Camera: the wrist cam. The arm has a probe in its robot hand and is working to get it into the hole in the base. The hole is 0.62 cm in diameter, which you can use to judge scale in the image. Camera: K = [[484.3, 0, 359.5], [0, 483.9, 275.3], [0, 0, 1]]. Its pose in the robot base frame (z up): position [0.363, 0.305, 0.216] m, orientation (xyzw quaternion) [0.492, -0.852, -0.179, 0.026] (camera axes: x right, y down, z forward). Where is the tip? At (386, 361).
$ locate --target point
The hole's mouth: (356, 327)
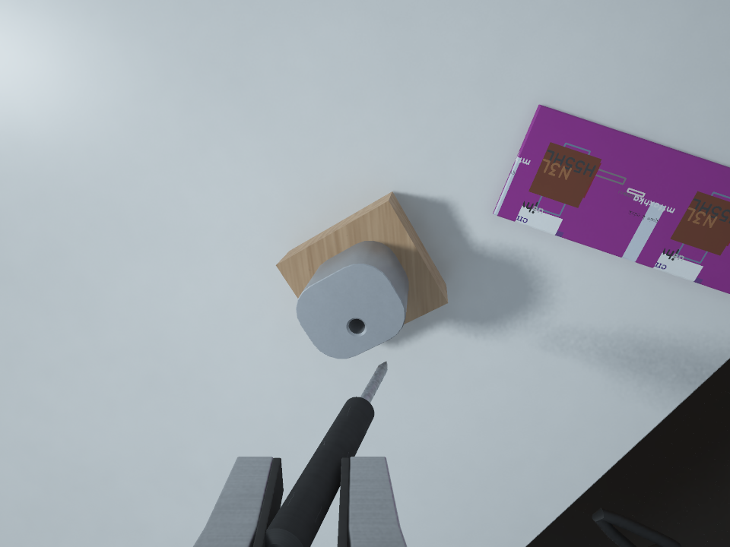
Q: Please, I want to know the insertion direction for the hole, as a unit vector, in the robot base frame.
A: [0.00, 0.00, -1.00]
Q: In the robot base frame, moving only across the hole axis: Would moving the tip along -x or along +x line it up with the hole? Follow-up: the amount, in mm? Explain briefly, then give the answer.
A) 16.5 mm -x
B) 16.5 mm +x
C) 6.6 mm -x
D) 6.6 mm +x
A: Move right ≈ -13.8 mm, along [-0.68, -0.73, 0.00]
Move farther from the camera ≈ -9.8 mm, along [-0.73, 0.68, 0.00]
x: -13.8 × -0.68 + -9.8 × -0.73 = 16.5 mm
So: B
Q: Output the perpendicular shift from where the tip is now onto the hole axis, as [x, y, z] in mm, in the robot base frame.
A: [16.5, 3.5, 0.0]
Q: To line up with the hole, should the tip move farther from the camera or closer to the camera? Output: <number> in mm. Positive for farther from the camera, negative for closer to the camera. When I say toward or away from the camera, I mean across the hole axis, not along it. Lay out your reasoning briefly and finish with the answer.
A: Tip at (386, 361), hole at (356, 327)
Gap along the axis ≈ 2.5 mm
Pushed straight in, it lands at (386, 358)
Its miss has a component of 23.2 px farther from the camera
Scale that way ≈ 2.37 px/mm
Offset = 23.2 / 2.37 = 9.8 mm
So: -9.8
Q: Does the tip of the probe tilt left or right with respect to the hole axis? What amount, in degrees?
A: 10° right
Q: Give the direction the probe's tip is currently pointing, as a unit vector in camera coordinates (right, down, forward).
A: [0.29, -0.28, 0.91]
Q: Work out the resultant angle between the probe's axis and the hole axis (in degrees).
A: 10
